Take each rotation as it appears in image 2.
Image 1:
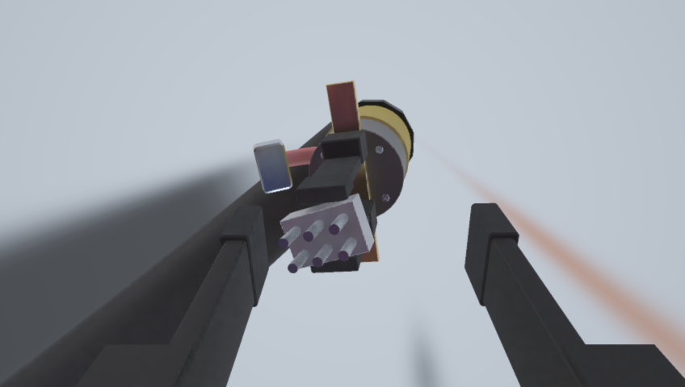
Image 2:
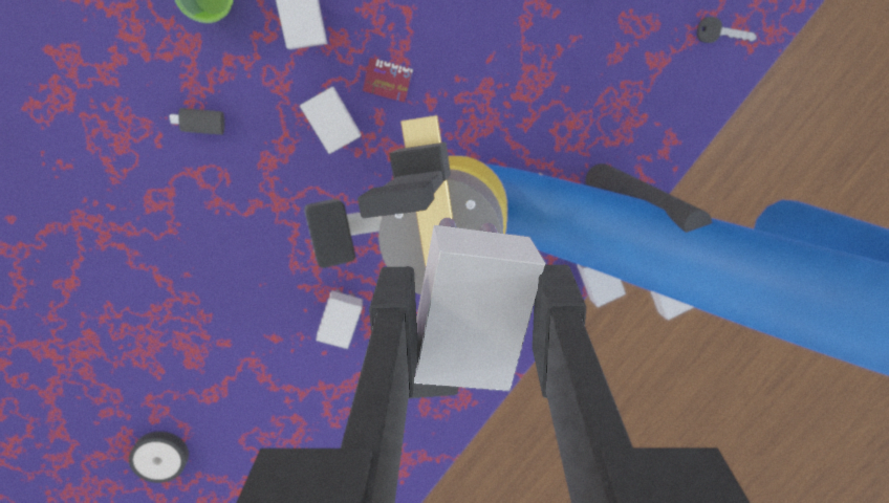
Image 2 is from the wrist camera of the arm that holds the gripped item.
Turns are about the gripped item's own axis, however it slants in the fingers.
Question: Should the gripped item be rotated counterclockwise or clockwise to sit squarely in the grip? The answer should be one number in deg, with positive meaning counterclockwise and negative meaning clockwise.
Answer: 12
